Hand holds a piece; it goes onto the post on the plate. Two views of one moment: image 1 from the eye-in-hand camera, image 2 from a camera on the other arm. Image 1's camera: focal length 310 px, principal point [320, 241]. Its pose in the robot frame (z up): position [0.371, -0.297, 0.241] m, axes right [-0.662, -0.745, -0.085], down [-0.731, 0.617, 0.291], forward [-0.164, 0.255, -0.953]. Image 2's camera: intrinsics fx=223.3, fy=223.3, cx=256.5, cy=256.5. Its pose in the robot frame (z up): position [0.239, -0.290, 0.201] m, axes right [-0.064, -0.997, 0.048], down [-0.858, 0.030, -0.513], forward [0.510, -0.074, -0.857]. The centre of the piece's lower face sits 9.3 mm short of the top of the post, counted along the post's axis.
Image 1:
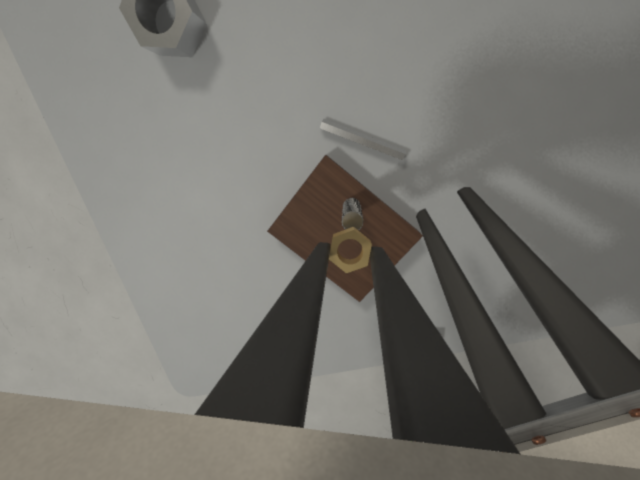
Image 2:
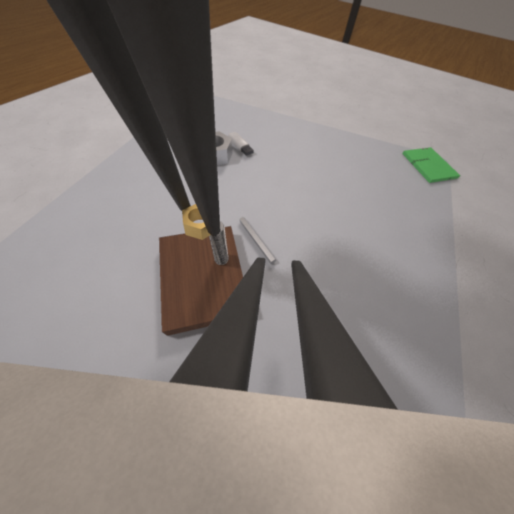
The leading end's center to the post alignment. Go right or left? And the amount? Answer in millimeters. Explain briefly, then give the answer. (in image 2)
Leading end at [200, 226], post at [215, 226]
Gap along the axis ≈ 9.3 mm
Pushed straight on, it lands at [202, 235]
Its miss has a component of 14.7 px left
Scale that way ≈ 1.47 px/mm
Offset = 14.7 / 1.47 = 10.0 mm
Answer: 10.0 mm right
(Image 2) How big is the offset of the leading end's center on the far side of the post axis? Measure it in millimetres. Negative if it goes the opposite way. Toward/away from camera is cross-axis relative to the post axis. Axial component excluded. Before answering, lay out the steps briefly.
Image 2: leading end at [200, 226], post at [215, 226]
Image 1: leading end at [349, 247], post at [352, 221]
Let g be the gap along the axis, d the offset away from image 2's camera, and s the offset to the right in image 2
s ≈ -9.9 mm
In image 2 it looks 1.0 mm out along the axis: 0.63 g + 0.77 d + 0.04 s = 1.0
In image 1 it looks 13.1 mm out along the axis: 0.23 g - 0.64 d - 0.73 s = 13.1
Solving: g = 9.3 mm, d = -5.8 mm
Answer: -5.8
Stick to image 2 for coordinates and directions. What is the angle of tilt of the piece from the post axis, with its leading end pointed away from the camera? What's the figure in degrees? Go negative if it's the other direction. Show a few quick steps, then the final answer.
Leading end at [200, 226]
10 mm back along its center line: [198, 215]
If it were straight, that would be at [197, 216]
The difference has a component of 0.7 px away from the camera
At about 1.25 px/mm, that's 0.7 / 1.25 = 0.6 mm
Its tail end leans asin(0.6 / 10) = 3° that way, so its leading end points towards the camera
Answer: -3
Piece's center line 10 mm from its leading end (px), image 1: [350, 251]
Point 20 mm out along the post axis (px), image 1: [353, 231]
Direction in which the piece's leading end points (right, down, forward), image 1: [0.08, -0.20, 0.98]
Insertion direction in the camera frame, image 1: [0.09, -0.29, 0.95]
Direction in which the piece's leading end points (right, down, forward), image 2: [-0.11, 0.57, 0.81]
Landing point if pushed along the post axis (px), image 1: [349, 242]
